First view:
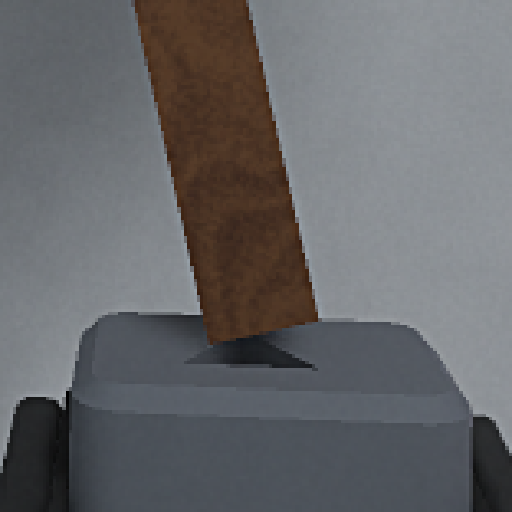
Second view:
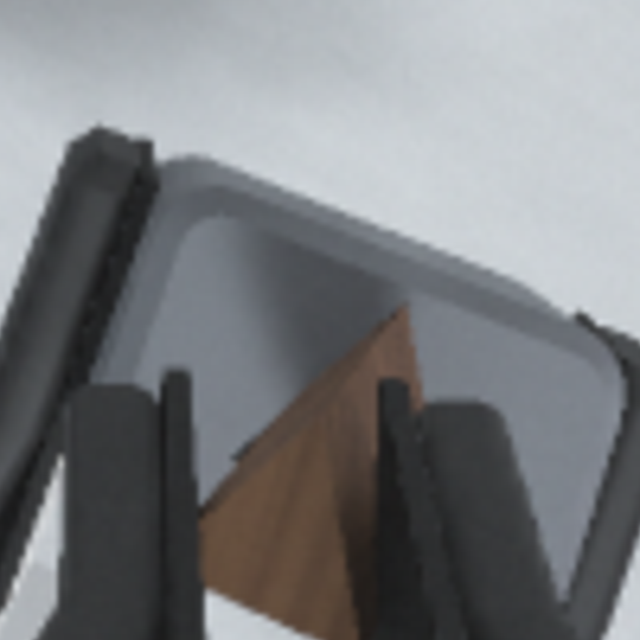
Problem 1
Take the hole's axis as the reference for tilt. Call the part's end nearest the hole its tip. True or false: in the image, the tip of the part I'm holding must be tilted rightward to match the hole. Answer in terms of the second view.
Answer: False
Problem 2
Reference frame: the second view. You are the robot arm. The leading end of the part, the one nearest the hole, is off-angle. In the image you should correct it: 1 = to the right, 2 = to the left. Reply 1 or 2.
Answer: 2
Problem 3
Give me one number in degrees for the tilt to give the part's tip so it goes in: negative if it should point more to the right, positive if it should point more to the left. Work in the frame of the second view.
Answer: +14°
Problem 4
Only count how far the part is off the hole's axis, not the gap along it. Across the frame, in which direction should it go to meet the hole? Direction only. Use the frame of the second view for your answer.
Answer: left
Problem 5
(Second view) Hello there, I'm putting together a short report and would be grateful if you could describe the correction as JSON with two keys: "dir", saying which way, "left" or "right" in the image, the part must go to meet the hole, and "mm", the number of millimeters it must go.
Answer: {"dir": "left", "mm": 2.8}
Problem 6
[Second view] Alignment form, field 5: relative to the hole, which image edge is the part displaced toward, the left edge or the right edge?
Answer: Right edge
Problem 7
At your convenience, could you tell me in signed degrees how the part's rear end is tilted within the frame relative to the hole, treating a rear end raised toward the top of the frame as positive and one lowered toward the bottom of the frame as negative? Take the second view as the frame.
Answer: +4°
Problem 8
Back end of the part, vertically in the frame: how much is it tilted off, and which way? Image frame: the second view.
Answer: 4°, up
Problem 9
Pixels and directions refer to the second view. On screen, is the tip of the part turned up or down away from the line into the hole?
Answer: down
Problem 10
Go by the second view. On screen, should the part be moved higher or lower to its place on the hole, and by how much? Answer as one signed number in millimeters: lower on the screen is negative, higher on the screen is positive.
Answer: -3.3 mm
